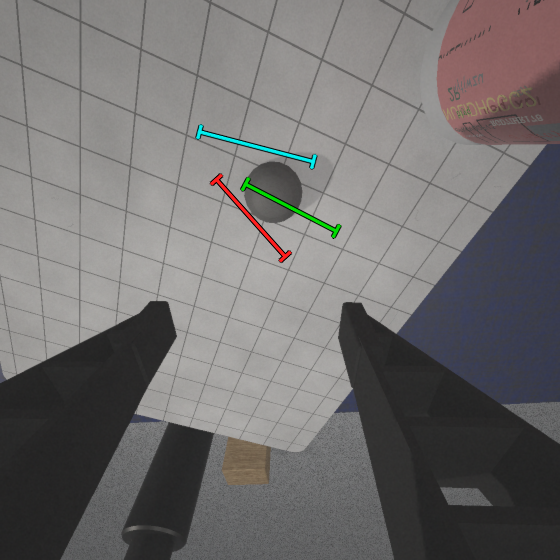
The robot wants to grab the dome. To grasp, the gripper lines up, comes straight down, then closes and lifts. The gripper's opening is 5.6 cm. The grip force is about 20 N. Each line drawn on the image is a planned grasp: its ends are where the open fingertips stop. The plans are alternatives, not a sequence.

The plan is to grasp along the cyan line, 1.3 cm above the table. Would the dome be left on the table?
Yes.

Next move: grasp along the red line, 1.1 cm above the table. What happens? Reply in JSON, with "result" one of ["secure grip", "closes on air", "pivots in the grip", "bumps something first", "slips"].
{"result": "slips"}
